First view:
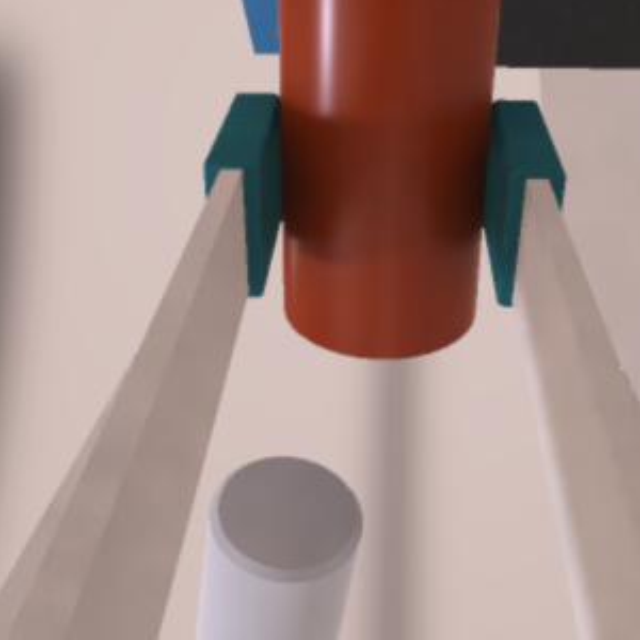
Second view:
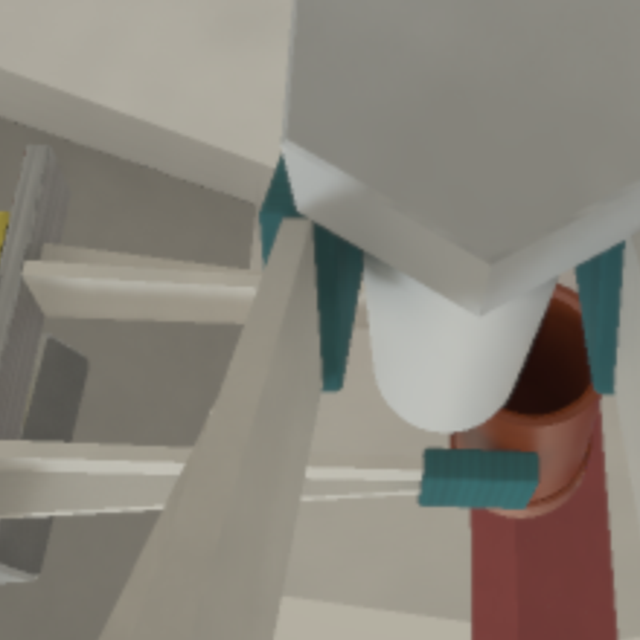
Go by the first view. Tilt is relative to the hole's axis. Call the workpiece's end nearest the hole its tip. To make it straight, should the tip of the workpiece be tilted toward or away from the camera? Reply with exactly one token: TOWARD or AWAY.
AWAY
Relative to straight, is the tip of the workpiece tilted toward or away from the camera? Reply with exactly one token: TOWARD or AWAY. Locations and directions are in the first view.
TOWARD
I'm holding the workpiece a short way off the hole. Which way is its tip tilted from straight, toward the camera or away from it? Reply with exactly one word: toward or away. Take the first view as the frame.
toward
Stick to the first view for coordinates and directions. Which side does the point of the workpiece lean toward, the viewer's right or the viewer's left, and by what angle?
The viewer's right, 8°
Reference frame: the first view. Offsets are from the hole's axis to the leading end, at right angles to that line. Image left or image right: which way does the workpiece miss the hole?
Image left
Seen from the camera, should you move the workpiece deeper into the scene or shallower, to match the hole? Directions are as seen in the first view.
Deeper
